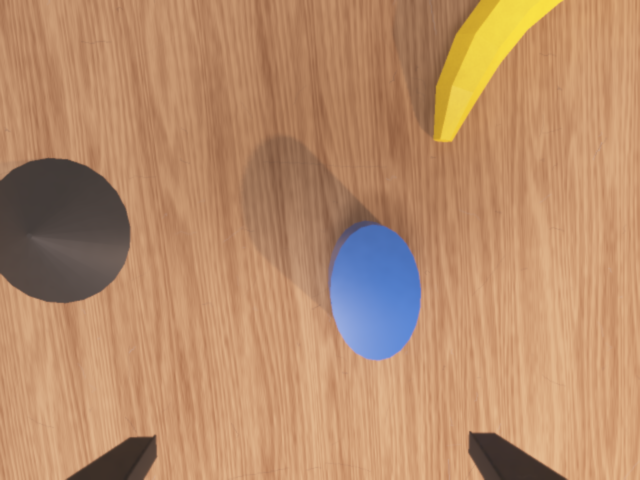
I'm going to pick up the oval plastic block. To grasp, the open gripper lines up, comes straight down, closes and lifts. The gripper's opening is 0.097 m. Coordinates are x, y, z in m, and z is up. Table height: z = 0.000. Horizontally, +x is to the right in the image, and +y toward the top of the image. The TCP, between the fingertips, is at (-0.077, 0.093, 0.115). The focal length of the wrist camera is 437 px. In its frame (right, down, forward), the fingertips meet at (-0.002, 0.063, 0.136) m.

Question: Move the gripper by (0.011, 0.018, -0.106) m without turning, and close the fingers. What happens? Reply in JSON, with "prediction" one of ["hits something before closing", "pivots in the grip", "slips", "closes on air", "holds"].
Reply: {"prediction": "holds"}

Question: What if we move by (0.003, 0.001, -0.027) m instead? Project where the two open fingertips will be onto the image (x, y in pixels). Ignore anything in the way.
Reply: (190, 399) and (449, 396)
